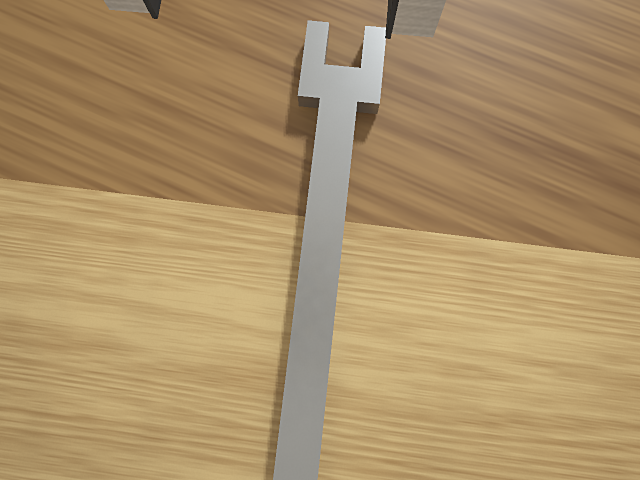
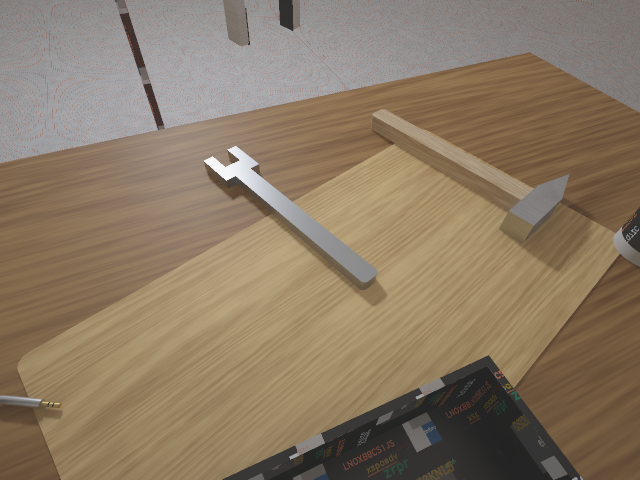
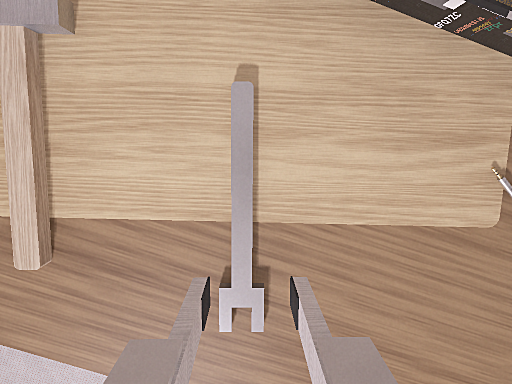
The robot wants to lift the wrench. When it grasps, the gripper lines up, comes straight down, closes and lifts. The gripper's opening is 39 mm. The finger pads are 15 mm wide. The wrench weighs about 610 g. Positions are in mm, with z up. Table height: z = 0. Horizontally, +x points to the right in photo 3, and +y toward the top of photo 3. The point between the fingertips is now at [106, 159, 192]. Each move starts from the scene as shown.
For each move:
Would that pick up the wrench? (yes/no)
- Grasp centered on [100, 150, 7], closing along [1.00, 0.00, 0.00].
yes
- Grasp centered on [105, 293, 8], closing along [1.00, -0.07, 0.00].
no
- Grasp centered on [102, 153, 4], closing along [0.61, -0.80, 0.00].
no
